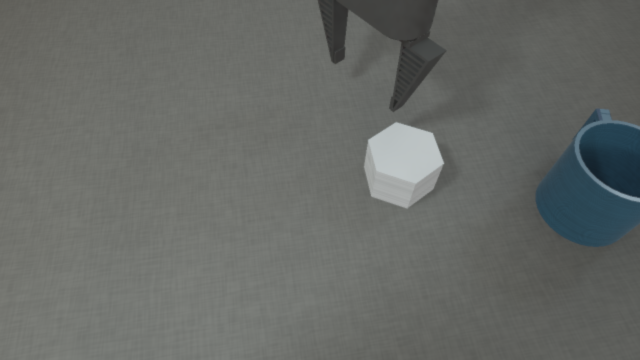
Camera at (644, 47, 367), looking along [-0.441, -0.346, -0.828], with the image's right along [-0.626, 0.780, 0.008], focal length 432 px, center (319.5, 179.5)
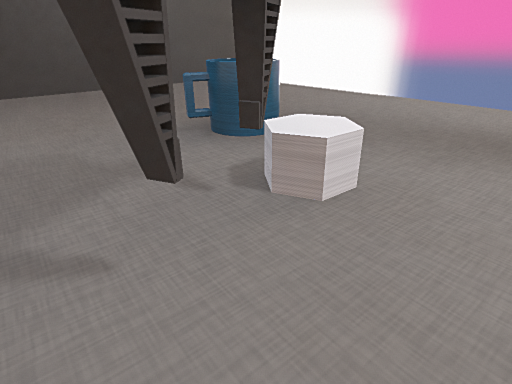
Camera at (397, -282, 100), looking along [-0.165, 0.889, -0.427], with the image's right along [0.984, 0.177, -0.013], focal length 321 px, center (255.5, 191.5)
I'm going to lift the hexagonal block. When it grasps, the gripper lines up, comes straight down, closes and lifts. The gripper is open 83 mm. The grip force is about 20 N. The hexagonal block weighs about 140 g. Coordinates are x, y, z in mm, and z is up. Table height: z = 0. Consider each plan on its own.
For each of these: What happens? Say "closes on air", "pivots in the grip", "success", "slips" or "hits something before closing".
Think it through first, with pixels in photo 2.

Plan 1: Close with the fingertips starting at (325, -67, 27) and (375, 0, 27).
Open fingertips: (211, 151) and (287, 130)
Their height above the table: 27 mm
Way in: clear.
Between the pads: nothing. They close 3 mm to the side of it.
Answer: closes on air

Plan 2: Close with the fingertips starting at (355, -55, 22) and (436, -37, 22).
Open fingertips: (254, 154) and (363, 152)
Their height above the table: 22 mm
Way in: clear.
The fingers overlap it by 22 mm from their tips.
Width at the pads: 64 mm
Once gripped, the pads press on it about 5° from head-on.
Weight: about 140 g
Center of mass: (309, 153), 2 mm horizontally from the middle of where it's gripped
The pads can hold that.
Answer: success

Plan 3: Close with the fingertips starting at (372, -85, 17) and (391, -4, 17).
Open fingertips: (272, 176) and (306, 143)
Their height above the table: 17 mm
Way in: clear.
The fingers overlap it by 27 mm from their tips.
Width at the pads: 63 mm
Once gripped, the pads press on it head-on.
Weight: about 140 g
Center of mass: (309, 153), 14 mm horizontally from the middle of where it's gripped
The pads can hold that.
Answer: success

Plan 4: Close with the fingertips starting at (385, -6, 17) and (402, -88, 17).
Open fingertips: (298, 144) and (317, 182)
Their height above the table: 17 mm
Way in: clear.
The fingers overlap it by 28 mm from their tips.
Width at the pads: 73 mm
Once gripped, the pads press on it head-on.
Weight: about 140 g
Center of mass: (309, 153), 3 mm horizontally from the middle of where it's gripped
The pads can hold that.
Answer: success

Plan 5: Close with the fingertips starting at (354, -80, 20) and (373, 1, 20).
Open fingertips: (247, 168) and (286, 137)
Their height above the table: 20 mm
Way in: clear.
The fingers overlap it by 24 mm from their tips.
They meet a corner or a slope.
That's too steep for friction to hold.
Answer: slips
